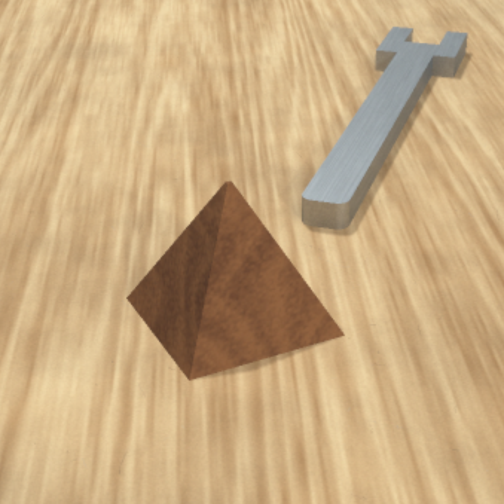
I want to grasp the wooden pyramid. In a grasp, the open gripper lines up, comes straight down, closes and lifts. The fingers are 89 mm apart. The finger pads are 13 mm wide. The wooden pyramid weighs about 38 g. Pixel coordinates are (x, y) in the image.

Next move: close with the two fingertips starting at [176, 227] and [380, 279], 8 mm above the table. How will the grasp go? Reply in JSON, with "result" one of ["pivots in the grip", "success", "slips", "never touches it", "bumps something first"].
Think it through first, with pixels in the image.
Way in: clear.
The fingers overlap it by 5 mm from their tips.
They meet a corner or a slope.
That's too steep for friction to hold.
Answer: {"result": "slips"}
